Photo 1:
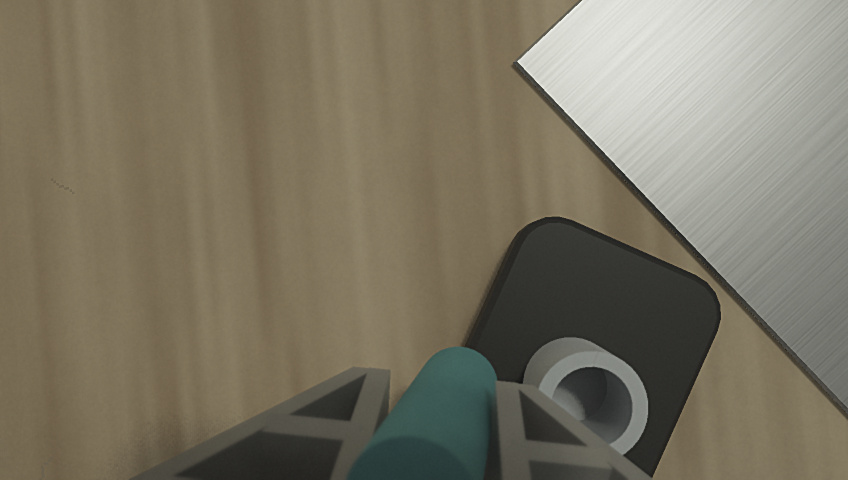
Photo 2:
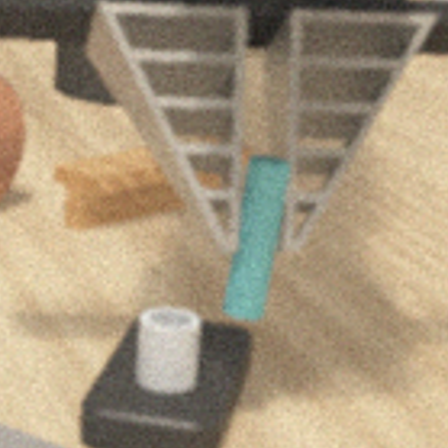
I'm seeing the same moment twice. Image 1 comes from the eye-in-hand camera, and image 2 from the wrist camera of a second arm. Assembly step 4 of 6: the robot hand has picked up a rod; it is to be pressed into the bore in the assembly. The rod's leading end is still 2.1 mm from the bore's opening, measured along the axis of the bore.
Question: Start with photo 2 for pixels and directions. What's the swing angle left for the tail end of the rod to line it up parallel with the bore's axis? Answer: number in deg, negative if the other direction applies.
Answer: +4.7
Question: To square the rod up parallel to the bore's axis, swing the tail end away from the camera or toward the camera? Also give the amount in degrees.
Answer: toward, 4.2 deg
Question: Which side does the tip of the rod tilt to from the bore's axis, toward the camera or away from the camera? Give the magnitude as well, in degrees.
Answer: toward, 4.2 deg
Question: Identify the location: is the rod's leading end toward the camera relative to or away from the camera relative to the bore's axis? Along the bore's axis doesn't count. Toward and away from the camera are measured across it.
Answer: away
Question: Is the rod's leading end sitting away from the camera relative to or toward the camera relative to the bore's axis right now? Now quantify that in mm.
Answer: away, 1.6 mm
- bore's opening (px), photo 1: [591, 407]
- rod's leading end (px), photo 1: [458, 385]
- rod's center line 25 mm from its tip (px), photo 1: [427, 459]
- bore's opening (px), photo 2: [170, 319]
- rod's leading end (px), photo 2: [242, 313]
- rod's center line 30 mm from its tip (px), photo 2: [267, 176]
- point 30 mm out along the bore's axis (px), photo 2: [179, 183]
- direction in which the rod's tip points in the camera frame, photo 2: [-0.14, 0.94, 0.30]
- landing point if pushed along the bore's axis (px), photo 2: [242, 322]
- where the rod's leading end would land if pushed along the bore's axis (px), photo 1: [458, 382]
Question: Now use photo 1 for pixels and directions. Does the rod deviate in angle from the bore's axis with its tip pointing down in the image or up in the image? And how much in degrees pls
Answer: up, 2.7 deg
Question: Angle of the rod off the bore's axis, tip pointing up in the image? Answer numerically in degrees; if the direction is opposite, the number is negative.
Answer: +2.7
